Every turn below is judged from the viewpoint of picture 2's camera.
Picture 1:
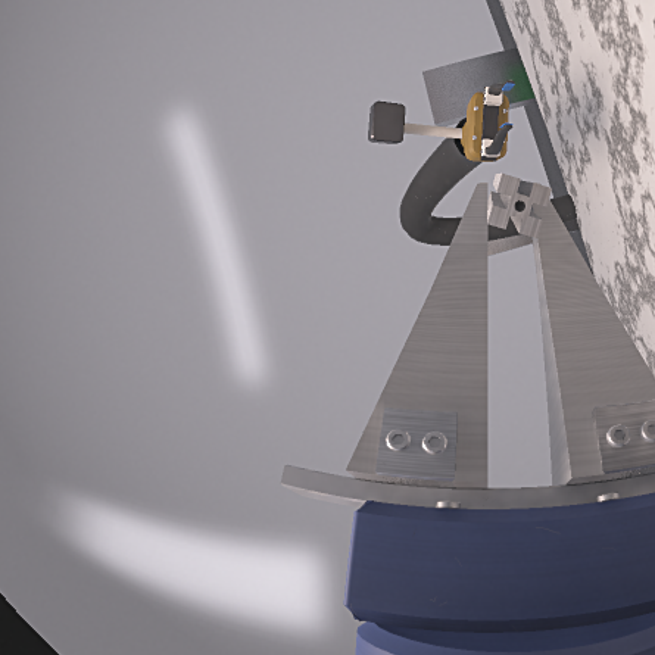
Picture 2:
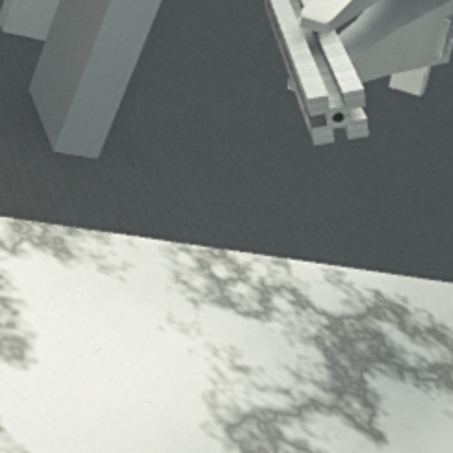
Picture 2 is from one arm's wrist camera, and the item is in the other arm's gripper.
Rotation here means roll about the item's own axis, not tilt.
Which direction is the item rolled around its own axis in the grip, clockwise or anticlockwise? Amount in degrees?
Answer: anticlockwise, 16.5°
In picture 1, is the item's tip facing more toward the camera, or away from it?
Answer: away
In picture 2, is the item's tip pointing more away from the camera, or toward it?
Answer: toward
